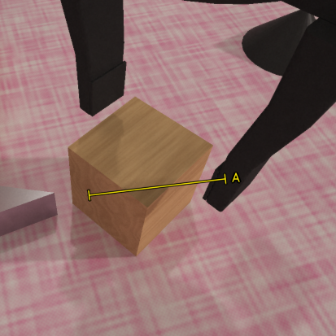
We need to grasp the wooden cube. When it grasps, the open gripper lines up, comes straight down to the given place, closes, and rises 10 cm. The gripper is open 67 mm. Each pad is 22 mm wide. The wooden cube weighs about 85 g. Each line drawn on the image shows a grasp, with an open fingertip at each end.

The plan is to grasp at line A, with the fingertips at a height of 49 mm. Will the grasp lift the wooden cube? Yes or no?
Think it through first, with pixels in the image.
Open fingertips: (89, 195) and (225, 178)
Way in: clear.
The fingers overlap it by 3 mm from their tips.
They meet a corner or a slope.
That's too steep for friction to hold.
Answer: No
